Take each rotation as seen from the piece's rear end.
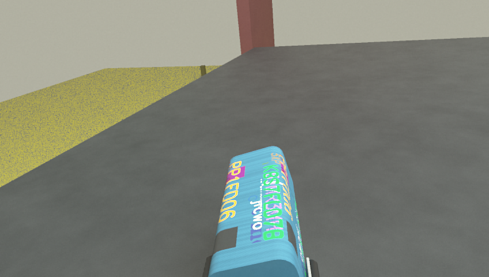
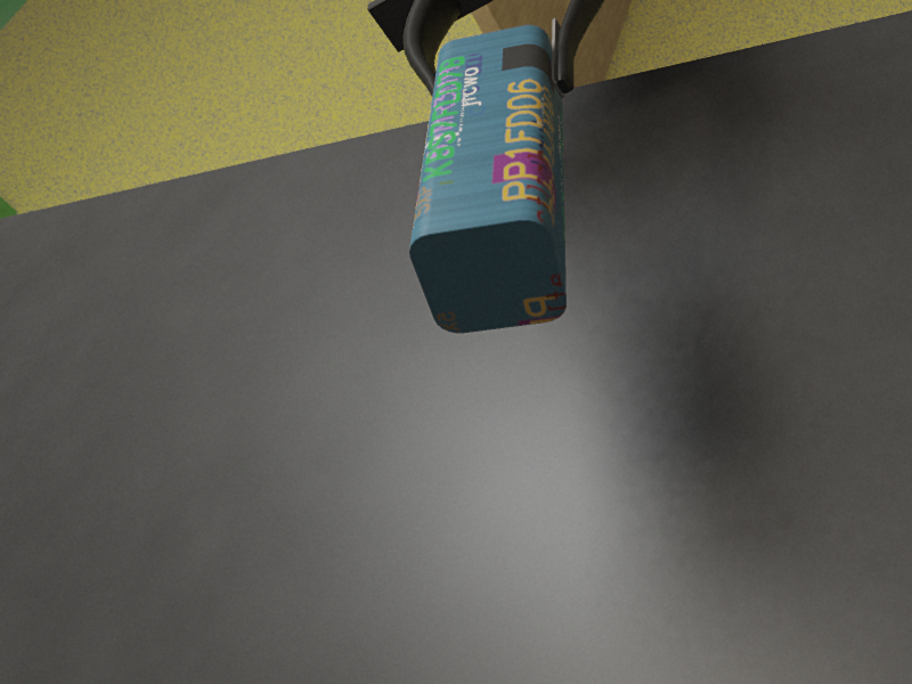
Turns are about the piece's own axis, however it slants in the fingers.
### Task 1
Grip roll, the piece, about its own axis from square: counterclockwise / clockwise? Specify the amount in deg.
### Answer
counterclockwise, 18°

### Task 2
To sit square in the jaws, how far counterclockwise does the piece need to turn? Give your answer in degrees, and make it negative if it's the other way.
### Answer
-18
